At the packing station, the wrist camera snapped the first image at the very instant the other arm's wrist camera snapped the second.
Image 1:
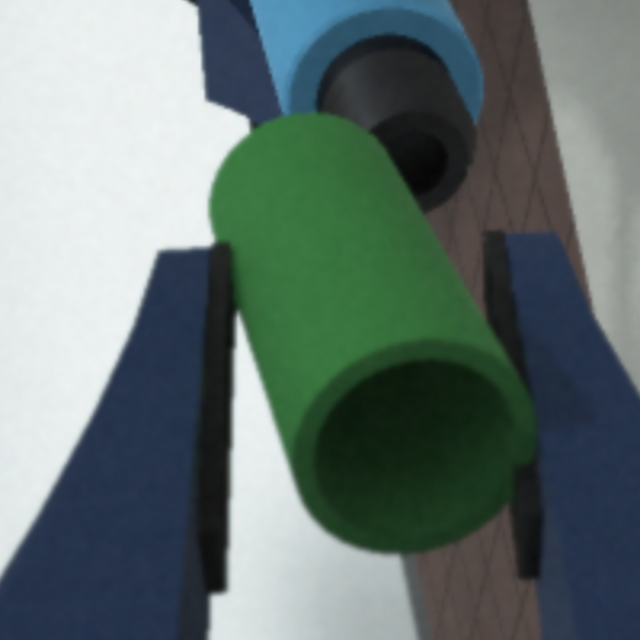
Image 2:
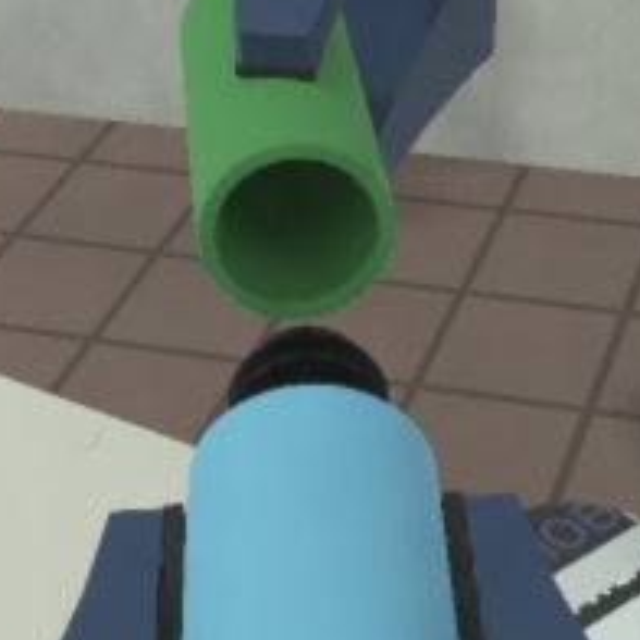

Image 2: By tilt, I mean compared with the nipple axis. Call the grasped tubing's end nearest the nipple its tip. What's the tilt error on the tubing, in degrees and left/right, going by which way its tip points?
4° right

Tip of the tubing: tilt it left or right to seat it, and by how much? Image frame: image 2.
Left by 4°

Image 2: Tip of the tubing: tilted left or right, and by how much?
Right by 4°

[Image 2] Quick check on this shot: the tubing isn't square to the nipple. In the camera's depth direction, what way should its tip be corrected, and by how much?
Away from the camera, 3°

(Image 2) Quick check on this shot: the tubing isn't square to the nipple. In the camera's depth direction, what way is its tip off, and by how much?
Toward the camera, 3°

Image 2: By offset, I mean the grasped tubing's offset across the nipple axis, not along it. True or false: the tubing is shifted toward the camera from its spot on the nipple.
True

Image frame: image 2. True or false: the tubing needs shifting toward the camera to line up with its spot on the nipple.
False
